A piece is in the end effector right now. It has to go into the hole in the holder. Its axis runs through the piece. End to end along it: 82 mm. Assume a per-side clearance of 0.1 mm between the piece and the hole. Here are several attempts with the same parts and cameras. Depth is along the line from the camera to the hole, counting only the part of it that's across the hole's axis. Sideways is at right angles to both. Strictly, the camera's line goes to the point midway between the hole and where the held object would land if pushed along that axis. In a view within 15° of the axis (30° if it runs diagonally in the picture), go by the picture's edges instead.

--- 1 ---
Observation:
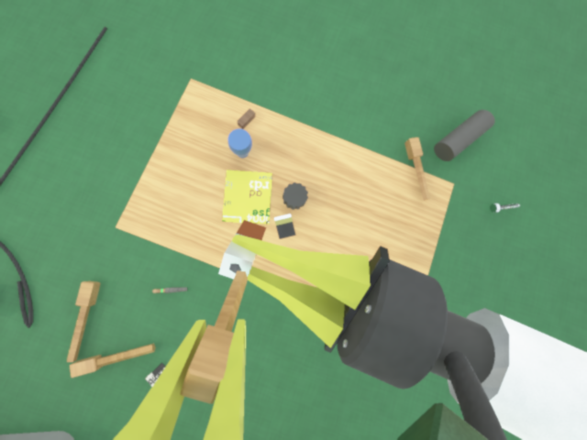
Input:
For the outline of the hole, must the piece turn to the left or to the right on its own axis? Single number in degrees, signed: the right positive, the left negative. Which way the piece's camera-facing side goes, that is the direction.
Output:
-2
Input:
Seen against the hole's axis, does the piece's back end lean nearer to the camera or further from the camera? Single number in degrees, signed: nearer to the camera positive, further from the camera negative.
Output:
+12

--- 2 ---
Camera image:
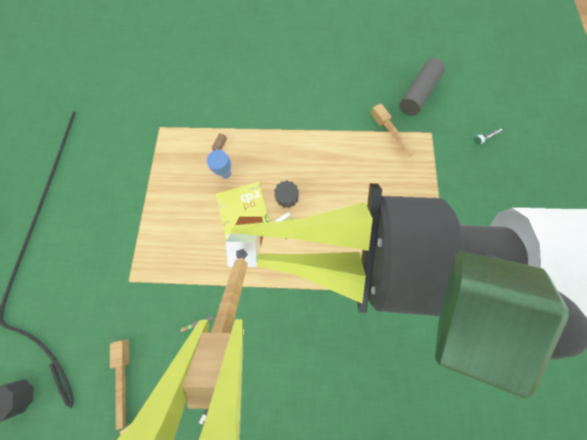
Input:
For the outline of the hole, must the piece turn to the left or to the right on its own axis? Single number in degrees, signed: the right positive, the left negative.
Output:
-1
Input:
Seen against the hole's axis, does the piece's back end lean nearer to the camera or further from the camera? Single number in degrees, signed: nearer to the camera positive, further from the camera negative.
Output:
-7

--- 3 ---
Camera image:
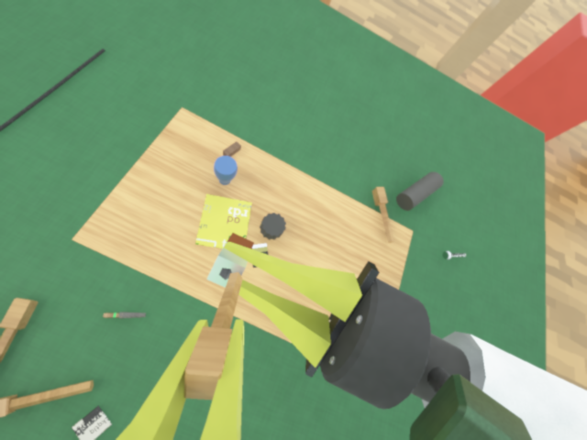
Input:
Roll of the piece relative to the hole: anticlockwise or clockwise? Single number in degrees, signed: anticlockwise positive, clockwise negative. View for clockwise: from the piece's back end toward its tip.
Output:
+19

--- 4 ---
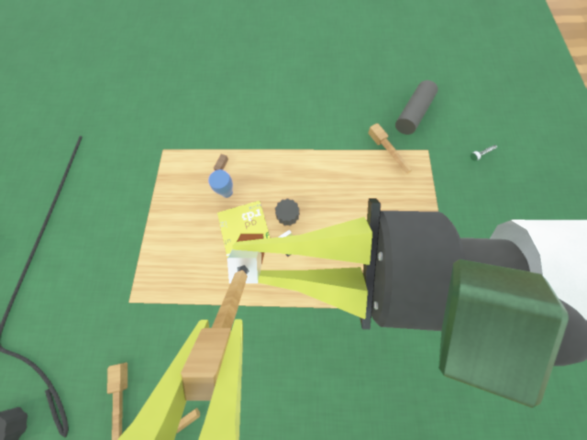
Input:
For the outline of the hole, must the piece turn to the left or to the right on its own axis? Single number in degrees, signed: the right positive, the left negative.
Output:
0
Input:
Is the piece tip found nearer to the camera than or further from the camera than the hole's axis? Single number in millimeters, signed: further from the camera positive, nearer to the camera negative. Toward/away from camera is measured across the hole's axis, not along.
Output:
0
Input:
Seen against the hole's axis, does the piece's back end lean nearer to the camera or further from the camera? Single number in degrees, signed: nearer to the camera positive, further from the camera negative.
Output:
0

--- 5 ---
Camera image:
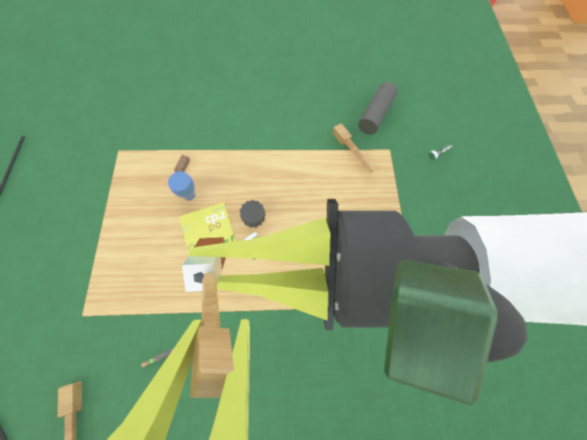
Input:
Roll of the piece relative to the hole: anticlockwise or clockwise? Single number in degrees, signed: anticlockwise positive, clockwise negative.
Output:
-20
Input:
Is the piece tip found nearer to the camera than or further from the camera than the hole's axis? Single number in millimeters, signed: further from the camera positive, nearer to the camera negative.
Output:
-3

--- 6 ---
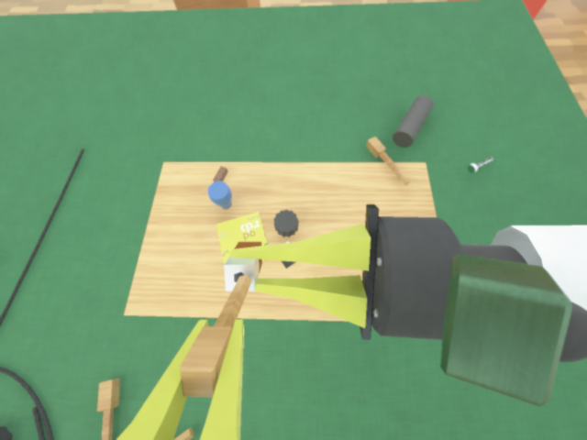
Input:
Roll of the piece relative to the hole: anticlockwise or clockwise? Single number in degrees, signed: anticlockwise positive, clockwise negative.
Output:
0

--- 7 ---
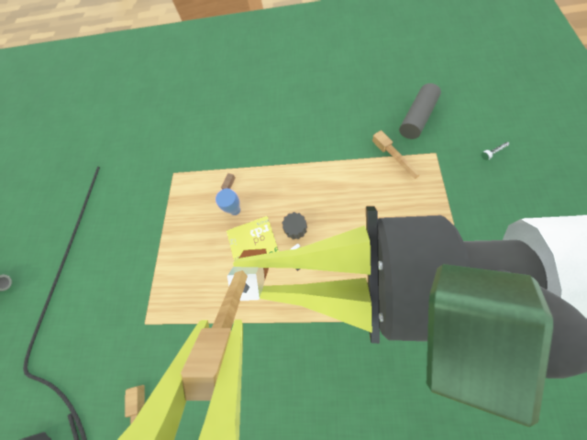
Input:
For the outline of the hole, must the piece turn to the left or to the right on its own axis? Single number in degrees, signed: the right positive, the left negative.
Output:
-5
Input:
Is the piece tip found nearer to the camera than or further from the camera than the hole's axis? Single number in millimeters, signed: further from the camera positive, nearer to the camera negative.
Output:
-9
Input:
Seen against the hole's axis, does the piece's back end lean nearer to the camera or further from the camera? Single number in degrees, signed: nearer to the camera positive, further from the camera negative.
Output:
-1

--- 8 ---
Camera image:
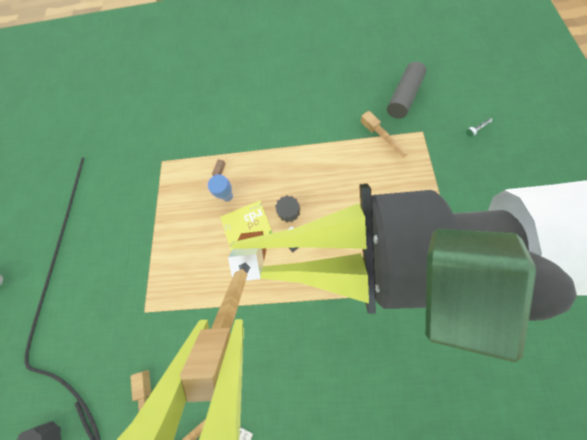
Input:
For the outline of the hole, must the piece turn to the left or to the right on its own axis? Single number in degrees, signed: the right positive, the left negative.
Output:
-3
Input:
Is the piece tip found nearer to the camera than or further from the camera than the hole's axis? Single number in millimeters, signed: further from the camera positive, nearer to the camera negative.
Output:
-1
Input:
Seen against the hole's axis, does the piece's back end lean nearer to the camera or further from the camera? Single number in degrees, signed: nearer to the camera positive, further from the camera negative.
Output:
-1
